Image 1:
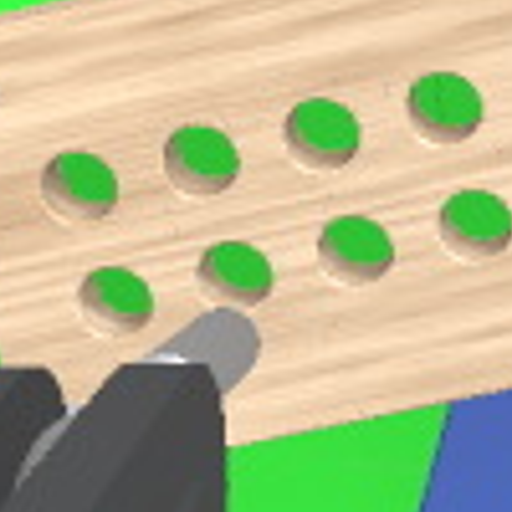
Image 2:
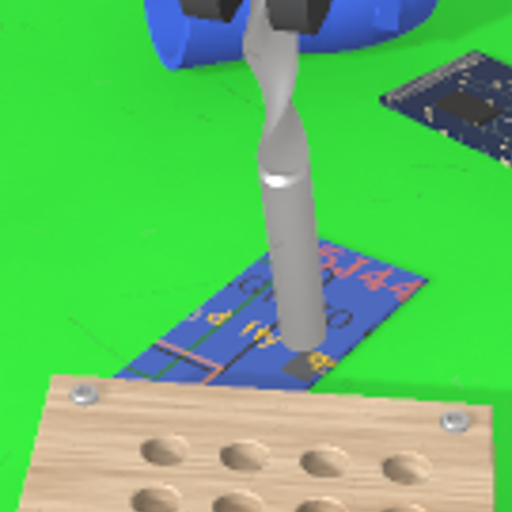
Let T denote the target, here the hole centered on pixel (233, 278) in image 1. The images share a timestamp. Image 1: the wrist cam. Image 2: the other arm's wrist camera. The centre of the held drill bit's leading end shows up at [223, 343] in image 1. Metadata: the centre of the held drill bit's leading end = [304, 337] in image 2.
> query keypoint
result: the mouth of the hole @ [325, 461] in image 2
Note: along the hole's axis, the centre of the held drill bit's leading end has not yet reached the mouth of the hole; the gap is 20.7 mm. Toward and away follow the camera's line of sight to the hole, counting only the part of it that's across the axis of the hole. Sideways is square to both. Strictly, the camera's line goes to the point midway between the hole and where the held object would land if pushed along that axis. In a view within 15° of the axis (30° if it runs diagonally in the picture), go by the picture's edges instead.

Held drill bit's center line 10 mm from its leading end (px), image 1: [203, 361]
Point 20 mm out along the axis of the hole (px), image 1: [179, 369]
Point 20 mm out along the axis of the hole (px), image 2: [338, 336]
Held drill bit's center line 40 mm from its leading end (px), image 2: [274, 83]
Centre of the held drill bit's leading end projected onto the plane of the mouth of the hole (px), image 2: [293, 466]
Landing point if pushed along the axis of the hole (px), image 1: [275, 251]

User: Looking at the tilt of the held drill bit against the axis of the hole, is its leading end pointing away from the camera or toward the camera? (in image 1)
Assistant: Away

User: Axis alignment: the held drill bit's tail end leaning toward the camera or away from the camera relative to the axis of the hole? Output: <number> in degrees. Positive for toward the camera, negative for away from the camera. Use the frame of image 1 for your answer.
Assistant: +16

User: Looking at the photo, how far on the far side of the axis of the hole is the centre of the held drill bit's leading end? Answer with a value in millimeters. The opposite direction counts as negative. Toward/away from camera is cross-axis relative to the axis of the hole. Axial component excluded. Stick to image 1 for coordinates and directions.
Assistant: -4

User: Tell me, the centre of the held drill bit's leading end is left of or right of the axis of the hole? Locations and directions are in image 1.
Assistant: Right

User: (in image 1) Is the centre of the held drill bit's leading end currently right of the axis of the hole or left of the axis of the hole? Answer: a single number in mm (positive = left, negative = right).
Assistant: -2
